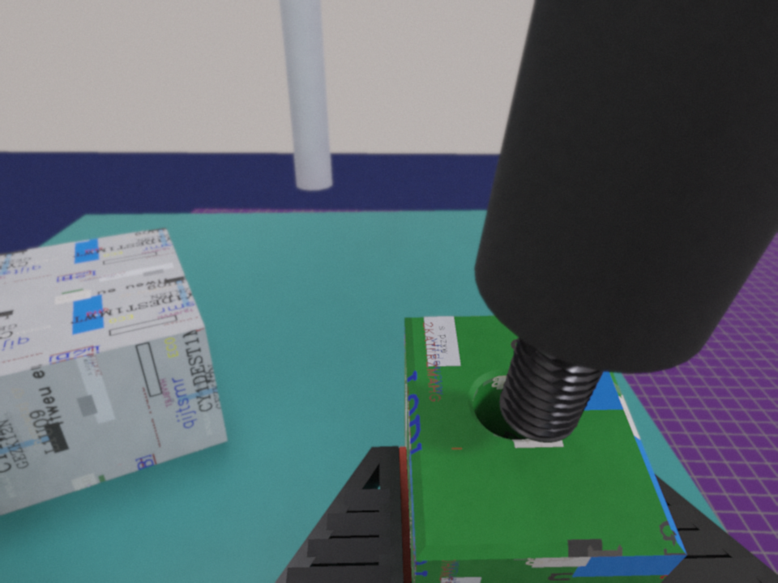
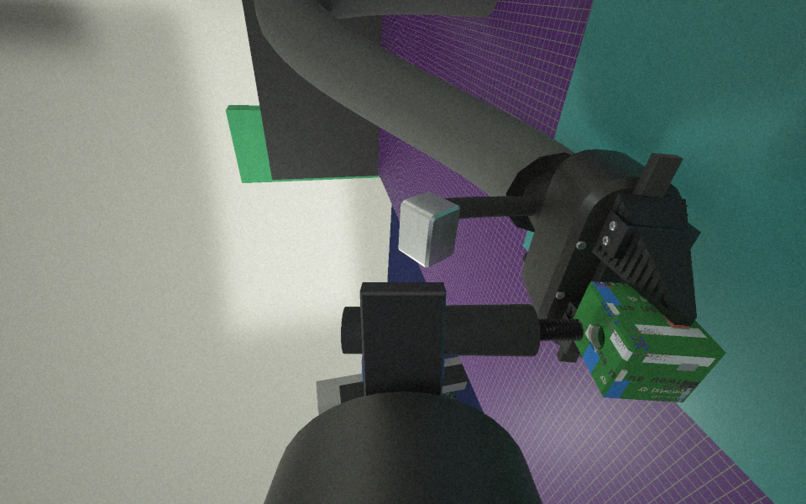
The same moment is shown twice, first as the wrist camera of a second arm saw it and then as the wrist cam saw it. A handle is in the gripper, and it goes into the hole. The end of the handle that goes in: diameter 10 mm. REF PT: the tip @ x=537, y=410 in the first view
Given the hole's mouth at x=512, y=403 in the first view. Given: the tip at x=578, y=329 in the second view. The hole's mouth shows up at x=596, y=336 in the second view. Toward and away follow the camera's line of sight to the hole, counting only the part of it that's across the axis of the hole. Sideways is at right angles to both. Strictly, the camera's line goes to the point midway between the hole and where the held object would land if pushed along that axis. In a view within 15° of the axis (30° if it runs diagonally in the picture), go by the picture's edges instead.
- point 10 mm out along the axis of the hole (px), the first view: x=523, y=357
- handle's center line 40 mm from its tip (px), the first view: x=664, y=95
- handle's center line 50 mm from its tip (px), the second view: x=465, y=329
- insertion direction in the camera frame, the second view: [1.00, 0.07, 0.02]
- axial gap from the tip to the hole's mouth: 5.3 mm
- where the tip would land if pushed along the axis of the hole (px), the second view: x=590, y=330
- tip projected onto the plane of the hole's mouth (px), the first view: x=530, y=433
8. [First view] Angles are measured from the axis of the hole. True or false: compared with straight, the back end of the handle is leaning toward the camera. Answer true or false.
false
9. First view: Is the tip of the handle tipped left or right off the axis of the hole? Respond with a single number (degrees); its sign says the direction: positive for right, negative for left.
-3.3
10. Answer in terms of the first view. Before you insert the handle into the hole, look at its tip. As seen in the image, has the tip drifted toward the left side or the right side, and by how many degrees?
The left side, 3.3 degrees
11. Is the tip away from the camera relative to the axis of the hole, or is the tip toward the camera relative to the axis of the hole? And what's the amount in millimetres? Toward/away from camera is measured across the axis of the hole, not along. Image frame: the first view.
toward, 3.8 mm
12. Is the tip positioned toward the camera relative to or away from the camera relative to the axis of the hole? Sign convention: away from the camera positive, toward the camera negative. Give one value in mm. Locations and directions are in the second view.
+4.5
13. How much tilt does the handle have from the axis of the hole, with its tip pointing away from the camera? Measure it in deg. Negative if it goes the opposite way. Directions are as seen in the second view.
-2.1
